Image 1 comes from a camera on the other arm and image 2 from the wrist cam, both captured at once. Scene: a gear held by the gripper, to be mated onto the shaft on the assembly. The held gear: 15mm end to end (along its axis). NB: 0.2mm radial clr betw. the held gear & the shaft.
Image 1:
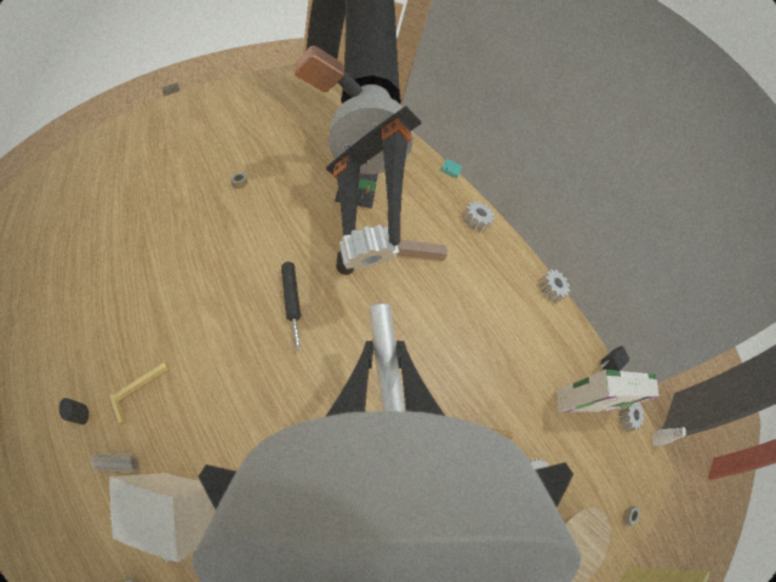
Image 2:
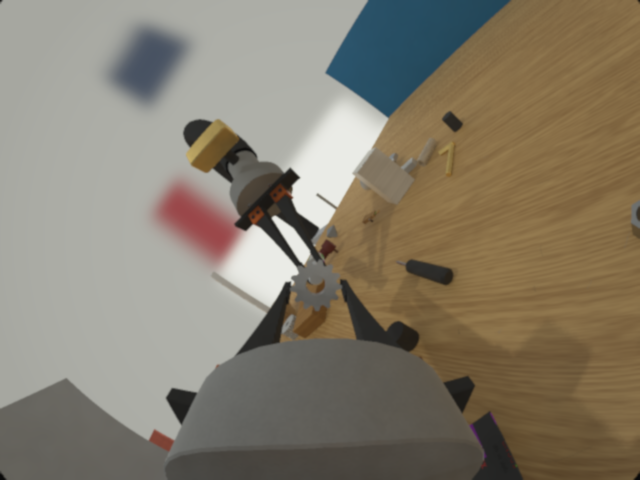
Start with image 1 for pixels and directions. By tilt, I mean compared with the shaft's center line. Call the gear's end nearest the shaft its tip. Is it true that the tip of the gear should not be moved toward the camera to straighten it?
No

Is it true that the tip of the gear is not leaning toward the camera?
Yes

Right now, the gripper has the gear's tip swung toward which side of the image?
Right

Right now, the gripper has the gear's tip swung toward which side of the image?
Right
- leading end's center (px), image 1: x=371, y=259
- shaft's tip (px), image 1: x=379, y=305
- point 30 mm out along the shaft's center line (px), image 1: x=373, y=259
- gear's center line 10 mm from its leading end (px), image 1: x=368, y=245
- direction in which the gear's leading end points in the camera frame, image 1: [0.25, 0.95, -0.21]
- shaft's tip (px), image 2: x=316, y=278
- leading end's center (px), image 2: x=315, y=284
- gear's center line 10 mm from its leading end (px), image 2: x=315, y=284
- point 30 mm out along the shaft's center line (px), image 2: x=316, y=286
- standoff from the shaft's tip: 29 mm
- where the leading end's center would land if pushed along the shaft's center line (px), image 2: x=315, y=276
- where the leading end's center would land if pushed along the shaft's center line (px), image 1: x=377, y=305

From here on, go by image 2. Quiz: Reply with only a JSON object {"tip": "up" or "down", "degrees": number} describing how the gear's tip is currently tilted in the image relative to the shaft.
{"tip": "down", "degrees": 9}

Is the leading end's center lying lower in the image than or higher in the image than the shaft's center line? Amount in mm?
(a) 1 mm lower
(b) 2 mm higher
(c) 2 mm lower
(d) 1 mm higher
b

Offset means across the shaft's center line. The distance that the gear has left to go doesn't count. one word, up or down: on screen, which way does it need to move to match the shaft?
down
